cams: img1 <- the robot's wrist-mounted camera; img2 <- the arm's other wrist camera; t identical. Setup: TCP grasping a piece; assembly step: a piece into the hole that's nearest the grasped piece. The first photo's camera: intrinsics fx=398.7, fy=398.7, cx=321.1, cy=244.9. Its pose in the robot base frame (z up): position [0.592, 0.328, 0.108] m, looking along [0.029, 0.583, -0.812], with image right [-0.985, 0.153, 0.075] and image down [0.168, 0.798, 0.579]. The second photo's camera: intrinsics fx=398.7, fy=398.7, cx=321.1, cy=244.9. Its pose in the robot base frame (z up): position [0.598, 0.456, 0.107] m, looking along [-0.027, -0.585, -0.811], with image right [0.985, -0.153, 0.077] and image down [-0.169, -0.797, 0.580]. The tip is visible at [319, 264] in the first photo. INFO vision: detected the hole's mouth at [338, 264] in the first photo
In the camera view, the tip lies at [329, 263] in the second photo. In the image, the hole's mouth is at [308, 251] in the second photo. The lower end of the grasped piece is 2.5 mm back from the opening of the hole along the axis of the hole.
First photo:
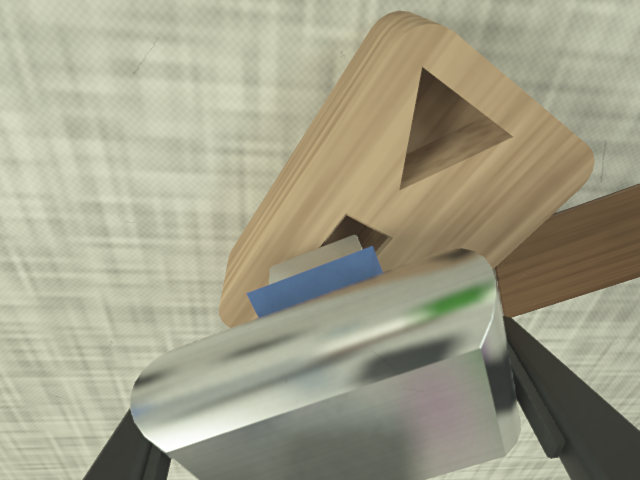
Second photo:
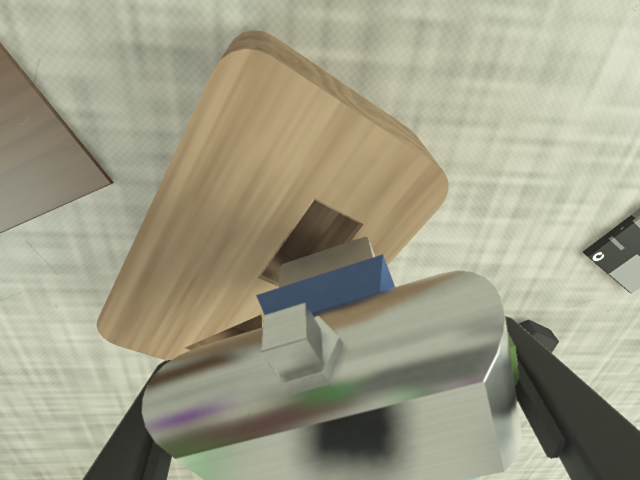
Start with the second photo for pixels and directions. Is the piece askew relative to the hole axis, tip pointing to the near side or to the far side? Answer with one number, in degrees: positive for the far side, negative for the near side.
-2
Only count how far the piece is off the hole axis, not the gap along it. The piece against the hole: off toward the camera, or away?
away
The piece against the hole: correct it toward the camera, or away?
toward the camera
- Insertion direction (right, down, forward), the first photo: [-0.07, -0.58, 0.81]
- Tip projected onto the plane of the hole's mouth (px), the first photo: [318, 258]
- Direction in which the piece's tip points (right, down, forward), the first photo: [-0.10, -0.55, 0.83]
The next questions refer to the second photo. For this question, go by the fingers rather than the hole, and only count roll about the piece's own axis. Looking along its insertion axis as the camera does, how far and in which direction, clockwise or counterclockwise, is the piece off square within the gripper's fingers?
It's 15° counterclockwise off square in the fingers.
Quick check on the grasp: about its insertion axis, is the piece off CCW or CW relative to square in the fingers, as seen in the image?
CCW
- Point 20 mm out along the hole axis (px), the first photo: [348, 319]
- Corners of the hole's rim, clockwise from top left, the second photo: [314, 201], [359, 225], [303, 294], [261, 276]
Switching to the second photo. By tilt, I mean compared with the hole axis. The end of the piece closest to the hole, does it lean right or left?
It leans right.
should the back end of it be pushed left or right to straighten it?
right
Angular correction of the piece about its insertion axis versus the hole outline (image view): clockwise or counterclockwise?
counterclockwise
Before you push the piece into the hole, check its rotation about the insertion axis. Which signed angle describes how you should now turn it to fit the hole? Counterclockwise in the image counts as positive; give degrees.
+36°
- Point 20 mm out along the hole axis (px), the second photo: [313, 306]
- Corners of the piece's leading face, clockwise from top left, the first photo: [271, 266], [354, 234], [365, 263], [287, 292]
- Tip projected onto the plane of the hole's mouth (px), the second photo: [328, 257]
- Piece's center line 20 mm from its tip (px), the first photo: [328, 318]
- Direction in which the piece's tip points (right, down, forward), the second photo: [-0.05, -0.61, 0.79]
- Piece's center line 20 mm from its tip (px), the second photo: [336, 323]
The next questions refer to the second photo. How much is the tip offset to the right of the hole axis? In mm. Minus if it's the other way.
5.0
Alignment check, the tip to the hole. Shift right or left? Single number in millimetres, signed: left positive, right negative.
5.0
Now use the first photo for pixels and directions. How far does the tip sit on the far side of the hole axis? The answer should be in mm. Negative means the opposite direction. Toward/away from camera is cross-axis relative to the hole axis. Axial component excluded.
-2.9
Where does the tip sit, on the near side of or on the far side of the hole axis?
Near side
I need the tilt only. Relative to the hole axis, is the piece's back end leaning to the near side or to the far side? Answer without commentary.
Near side
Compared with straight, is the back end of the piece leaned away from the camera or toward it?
Toward the camera
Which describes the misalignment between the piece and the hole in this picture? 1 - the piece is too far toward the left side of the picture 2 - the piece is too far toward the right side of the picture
1
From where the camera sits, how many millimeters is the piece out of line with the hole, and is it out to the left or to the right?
4.9 mm, to the left
